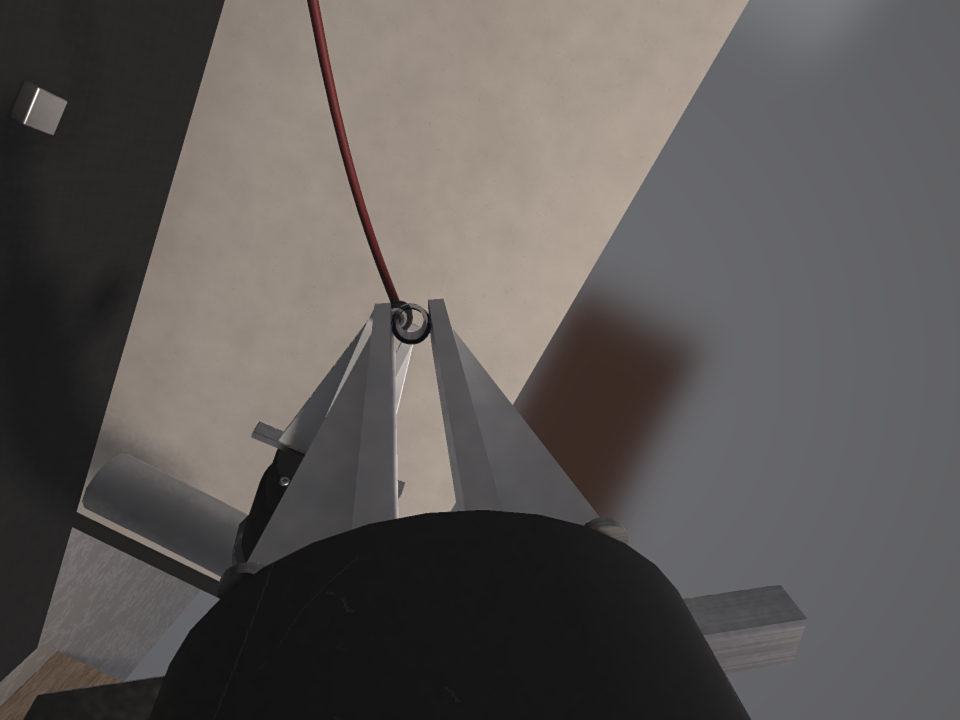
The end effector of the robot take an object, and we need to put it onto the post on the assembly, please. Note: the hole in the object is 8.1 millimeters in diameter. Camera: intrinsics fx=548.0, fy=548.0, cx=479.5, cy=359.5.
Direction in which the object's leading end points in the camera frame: [-0.13, -0.11, 0.99]

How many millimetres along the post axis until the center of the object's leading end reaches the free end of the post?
Unclear from nearly end-on: roughly 14 to 36 mm. A side view would settle it.
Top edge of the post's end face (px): (396,310)
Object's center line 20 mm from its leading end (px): (411,322)

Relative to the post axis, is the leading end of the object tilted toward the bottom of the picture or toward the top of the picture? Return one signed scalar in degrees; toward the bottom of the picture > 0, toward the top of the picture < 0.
0

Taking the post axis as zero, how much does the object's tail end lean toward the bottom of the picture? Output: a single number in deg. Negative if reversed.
0
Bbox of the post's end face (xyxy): [387, 310, 404, 327]
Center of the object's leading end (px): (410,319)
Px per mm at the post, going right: 2.7
